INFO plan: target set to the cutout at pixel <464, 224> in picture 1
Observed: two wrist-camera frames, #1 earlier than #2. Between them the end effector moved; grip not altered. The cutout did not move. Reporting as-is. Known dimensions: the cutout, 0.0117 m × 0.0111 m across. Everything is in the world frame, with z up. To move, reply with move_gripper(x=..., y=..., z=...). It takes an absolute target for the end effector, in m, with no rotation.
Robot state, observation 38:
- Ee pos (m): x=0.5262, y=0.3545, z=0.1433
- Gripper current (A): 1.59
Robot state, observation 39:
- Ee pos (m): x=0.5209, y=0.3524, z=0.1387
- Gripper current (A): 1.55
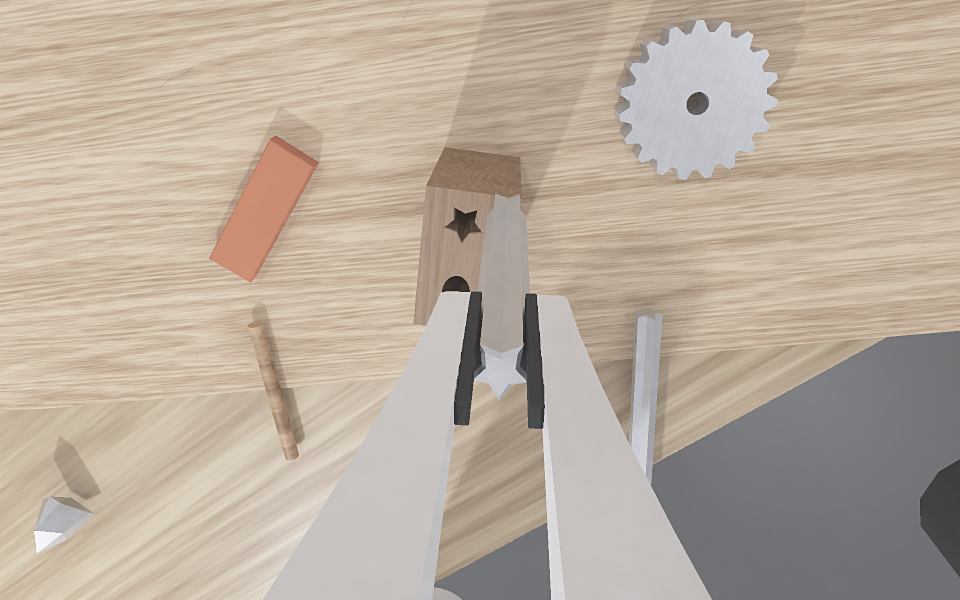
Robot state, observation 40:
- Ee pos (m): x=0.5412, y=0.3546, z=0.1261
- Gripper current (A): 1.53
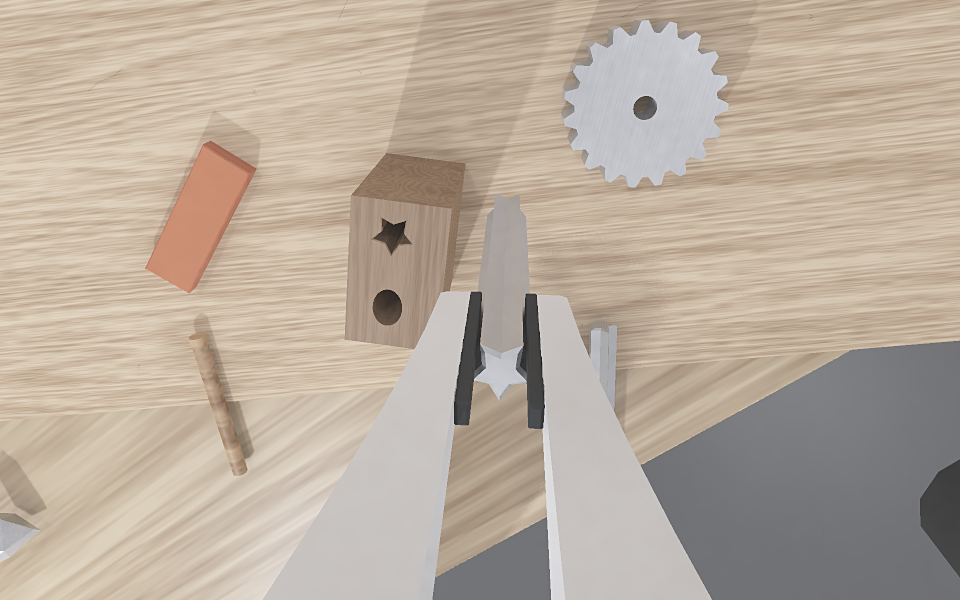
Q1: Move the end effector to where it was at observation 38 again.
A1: move_gripper(x=0.5262, y=0.3545, z=0.1433)
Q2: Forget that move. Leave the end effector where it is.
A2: move_gripper(x=0.5412, y=0.3546, z=0.1261)
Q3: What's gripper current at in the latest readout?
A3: 1.53 A
